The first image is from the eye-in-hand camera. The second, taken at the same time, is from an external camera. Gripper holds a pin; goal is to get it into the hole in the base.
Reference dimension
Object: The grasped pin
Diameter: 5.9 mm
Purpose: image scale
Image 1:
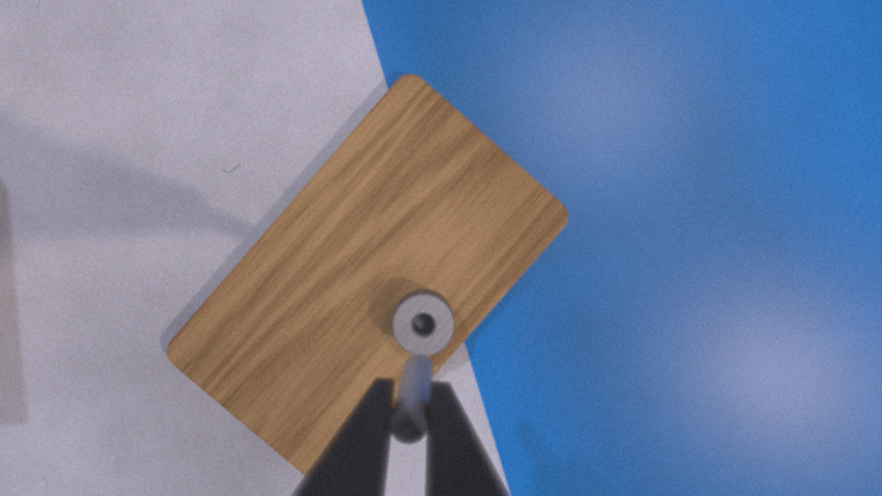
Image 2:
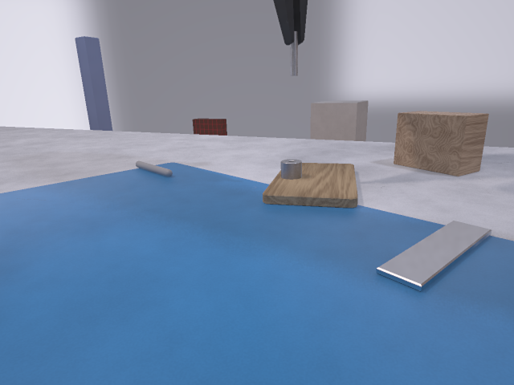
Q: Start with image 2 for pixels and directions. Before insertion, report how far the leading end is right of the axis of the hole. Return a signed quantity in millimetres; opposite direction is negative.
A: 2
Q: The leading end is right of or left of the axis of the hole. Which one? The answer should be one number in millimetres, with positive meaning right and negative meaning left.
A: 2
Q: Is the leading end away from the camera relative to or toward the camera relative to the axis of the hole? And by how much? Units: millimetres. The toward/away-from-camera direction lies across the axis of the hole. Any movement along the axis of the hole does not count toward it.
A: 2 mm toward
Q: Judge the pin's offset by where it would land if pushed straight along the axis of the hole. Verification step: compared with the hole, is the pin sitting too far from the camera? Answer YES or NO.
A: NO
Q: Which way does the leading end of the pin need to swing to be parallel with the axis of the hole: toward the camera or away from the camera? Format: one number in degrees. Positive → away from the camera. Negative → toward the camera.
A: 4
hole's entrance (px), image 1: [423, 325]
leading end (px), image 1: [418, 368]
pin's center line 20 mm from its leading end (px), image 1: [413, 399]
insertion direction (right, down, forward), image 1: [-0.02, -0.05, 1.00]
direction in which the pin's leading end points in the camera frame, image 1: [0.02, -0.11, 0.99]
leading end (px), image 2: [294, 75]
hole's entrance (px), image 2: [291, 161]
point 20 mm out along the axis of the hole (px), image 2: [291, 138]
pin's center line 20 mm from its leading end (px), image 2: [294, 49]
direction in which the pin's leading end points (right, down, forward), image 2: [0.02, 0.97, 0.22]
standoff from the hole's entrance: 71 mm
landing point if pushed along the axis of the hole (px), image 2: [294, 161]
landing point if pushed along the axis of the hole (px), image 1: [420, 315]
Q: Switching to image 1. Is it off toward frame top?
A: Yes
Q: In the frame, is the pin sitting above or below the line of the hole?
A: Above
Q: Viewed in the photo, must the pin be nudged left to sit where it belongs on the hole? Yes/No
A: No
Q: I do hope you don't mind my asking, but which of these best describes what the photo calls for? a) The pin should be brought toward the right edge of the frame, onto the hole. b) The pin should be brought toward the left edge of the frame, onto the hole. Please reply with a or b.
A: a
